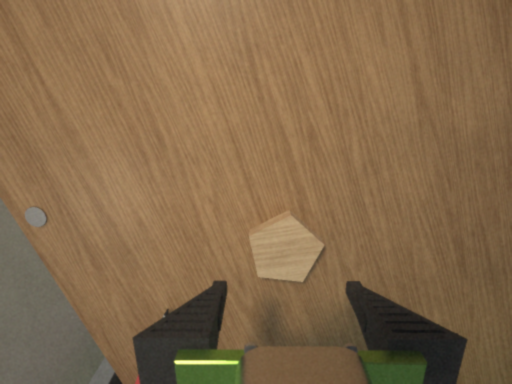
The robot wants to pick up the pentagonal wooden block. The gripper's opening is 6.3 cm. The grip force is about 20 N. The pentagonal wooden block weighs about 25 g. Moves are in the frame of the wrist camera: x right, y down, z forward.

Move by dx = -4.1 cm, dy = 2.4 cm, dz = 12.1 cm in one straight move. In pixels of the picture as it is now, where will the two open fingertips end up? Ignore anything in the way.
(197, 269) and (263, 269)

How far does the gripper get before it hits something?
About 11.6 cm
